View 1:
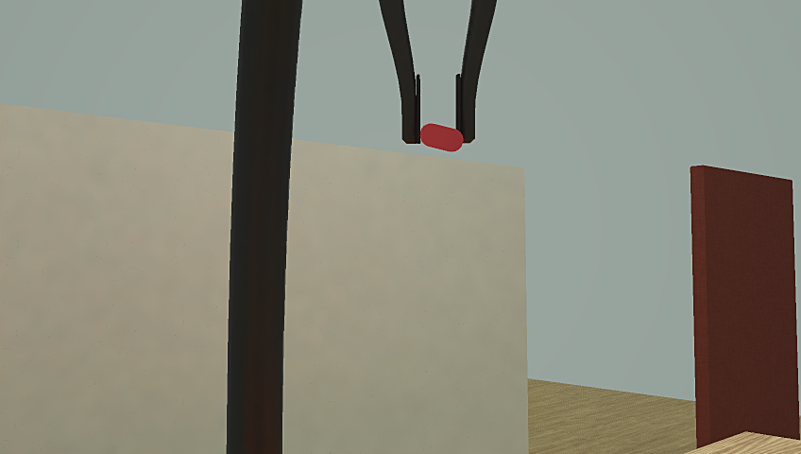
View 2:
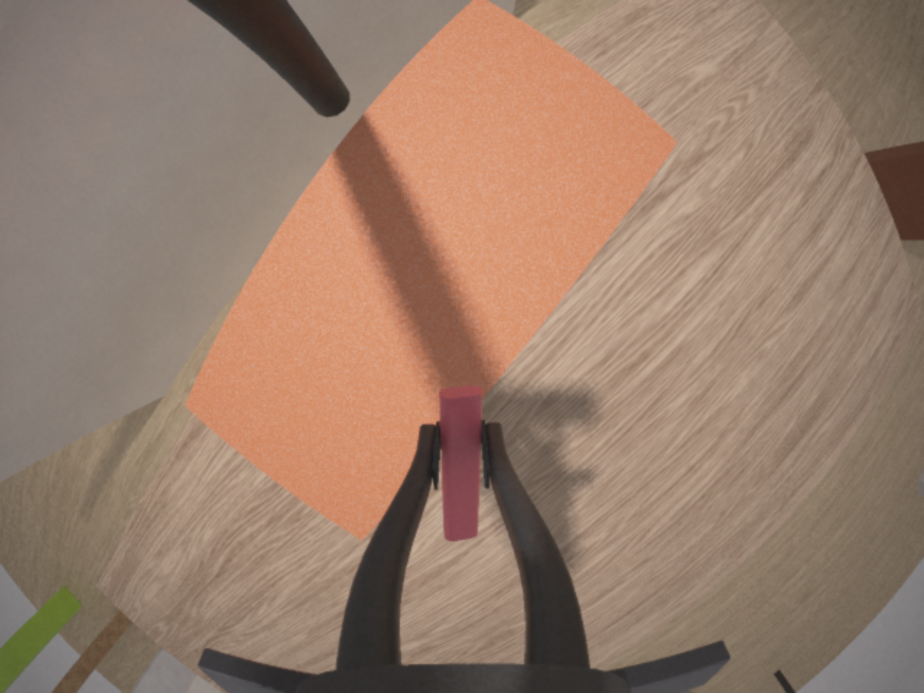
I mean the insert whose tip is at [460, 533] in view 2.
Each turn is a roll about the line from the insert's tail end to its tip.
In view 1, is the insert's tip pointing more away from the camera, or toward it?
Toward
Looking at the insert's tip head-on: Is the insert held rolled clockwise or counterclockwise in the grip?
Clockwise
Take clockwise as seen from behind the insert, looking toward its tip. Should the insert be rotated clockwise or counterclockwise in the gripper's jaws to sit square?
Clockwise
